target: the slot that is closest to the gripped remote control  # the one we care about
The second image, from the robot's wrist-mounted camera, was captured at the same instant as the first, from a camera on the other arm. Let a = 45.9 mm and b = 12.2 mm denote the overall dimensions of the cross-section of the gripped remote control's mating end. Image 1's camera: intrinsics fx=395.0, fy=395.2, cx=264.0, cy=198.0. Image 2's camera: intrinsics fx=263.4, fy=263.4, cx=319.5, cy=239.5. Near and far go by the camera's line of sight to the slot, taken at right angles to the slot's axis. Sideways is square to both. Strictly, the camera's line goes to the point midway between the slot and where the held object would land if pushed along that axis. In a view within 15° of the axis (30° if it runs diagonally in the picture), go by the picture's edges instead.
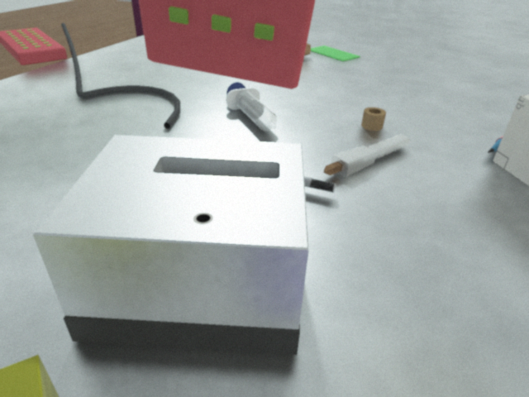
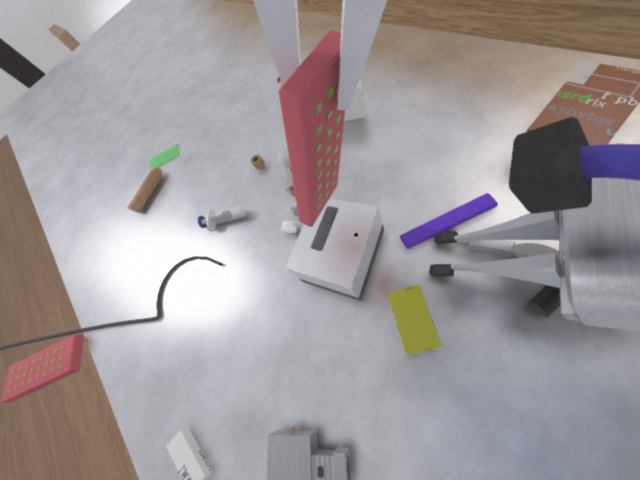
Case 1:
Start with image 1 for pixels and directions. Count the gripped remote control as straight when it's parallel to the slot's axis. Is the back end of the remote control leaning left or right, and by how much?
Right, 2°
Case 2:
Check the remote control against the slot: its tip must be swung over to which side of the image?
Right
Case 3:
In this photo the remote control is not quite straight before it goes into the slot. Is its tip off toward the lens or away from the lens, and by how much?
Away from the lens, 18°
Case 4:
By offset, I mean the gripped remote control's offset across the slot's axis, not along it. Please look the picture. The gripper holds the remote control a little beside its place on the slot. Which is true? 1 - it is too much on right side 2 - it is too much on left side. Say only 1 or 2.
1
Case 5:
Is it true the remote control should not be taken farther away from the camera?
No
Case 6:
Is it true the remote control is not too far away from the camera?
Yes
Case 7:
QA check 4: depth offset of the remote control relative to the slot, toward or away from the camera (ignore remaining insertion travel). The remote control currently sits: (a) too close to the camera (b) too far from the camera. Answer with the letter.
a
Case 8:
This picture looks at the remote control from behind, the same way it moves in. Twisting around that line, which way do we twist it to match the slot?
Counterclockwise.
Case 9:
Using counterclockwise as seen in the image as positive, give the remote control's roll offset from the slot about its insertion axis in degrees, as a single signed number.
-6
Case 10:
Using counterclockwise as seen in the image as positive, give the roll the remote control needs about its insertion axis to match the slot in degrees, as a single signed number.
6
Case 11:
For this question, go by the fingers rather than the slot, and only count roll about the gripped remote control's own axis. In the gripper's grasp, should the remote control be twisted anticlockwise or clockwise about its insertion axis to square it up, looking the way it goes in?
Anticlockwise
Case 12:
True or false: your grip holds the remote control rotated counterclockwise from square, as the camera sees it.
False
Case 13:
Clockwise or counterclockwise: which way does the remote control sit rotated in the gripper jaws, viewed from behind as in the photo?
Clockwise
